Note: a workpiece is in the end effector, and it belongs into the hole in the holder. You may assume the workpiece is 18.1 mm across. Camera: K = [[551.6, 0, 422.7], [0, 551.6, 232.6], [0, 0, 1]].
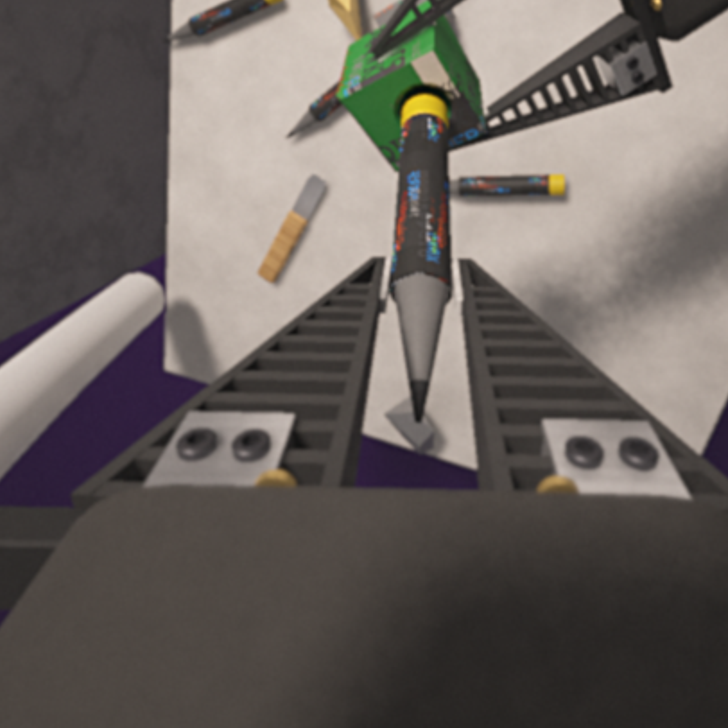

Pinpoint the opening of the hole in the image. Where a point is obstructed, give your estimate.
[425, 110]
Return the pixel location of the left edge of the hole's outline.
[398, 110]
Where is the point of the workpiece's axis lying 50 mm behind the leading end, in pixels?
[423, 196]
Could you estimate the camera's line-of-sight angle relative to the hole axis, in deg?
32.7°
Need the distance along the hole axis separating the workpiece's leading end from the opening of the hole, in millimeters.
2.3 mm
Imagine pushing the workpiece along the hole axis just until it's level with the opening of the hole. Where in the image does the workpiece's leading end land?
[425, 110]
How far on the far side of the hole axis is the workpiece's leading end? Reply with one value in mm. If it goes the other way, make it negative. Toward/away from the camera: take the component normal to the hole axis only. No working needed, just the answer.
0.0
